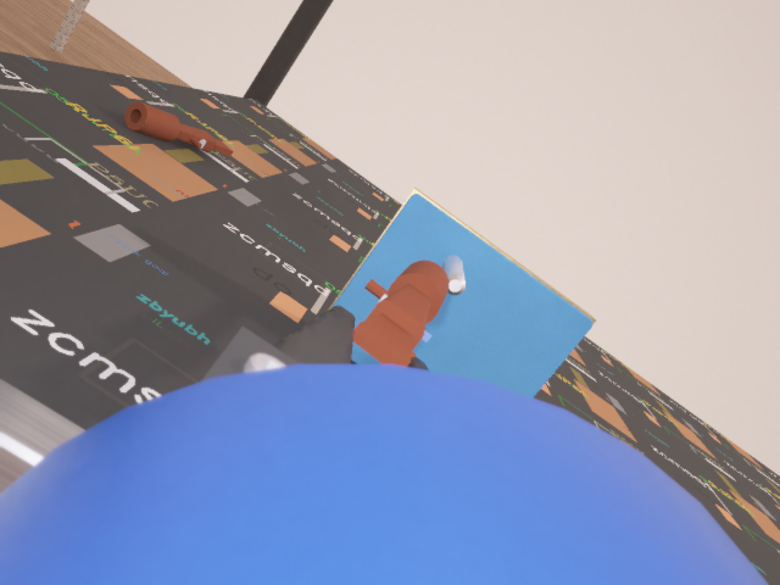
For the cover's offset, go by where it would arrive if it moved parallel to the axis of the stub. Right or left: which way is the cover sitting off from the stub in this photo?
left
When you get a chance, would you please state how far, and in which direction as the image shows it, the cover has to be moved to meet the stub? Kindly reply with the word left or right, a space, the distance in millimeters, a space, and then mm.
right 9.3 mm
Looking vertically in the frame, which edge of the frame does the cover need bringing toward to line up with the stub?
The bottom edge
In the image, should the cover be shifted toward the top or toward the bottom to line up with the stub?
Toward the bottom
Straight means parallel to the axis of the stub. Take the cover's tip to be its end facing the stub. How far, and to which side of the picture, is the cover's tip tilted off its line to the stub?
6° to the right
